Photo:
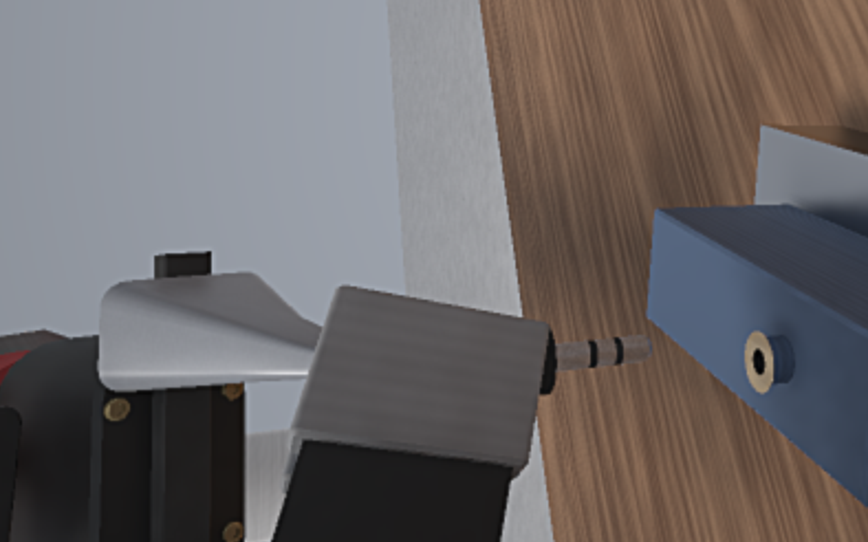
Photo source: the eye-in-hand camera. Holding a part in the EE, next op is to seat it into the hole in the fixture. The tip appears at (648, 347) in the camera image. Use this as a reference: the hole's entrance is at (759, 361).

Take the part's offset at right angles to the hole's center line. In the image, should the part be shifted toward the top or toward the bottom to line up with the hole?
Toward the bottom
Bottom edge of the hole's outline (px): (760, 375)
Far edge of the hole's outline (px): (753, 362)
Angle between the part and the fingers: 74°
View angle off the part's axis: 68°
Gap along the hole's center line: 16.7 mm
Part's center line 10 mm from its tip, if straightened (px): (577, 355)
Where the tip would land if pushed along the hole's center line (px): (755, 336)
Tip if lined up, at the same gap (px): (650, 375)
